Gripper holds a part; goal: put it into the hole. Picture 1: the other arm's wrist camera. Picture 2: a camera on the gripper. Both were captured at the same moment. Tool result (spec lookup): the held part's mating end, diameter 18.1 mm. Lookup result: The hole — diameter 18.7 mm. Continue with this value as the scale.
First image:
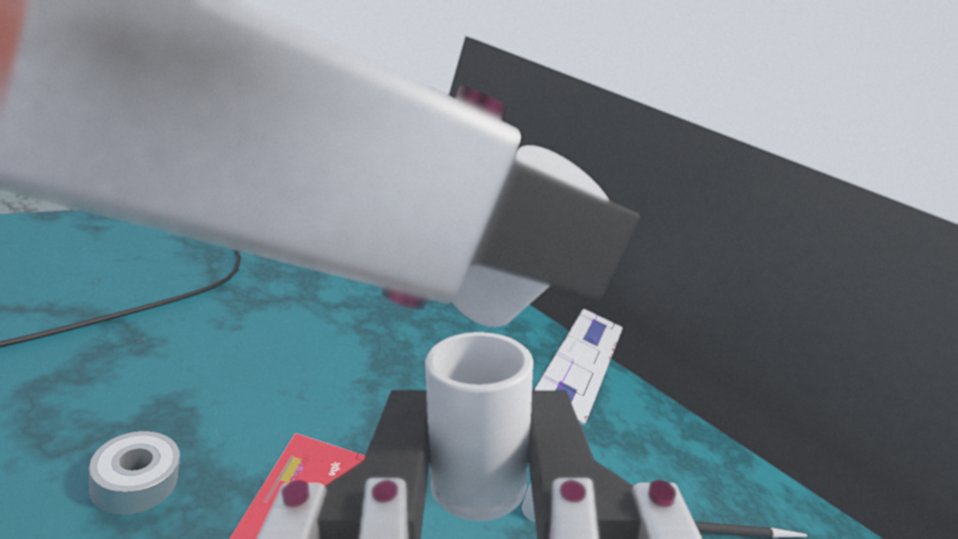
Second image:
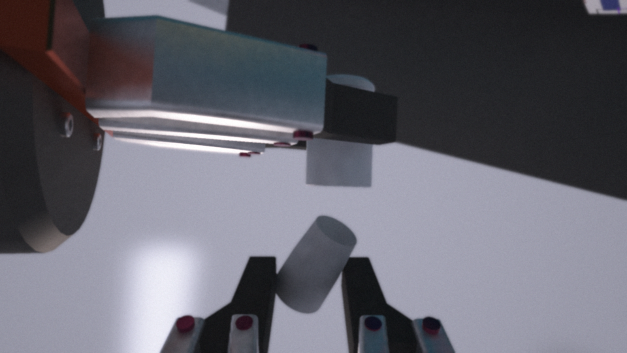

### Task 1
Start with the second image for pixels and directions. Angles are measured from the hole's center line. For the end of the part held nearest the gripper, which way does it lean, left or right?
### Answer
left
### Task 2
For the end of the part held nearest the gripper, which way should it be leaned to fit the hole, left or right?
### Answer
right
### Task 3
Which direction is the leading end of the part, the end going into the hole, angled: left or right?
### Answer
right
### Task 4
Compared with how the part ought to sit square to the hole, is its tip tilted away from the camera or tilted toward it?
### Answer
Toward it
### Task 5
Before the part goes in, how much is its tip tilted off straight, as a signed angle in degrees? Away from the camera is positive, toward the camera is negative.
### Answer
-21°
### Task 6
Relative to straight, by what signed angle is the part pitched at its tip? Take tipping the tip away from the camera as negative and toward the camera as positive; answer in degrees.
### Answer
+21°
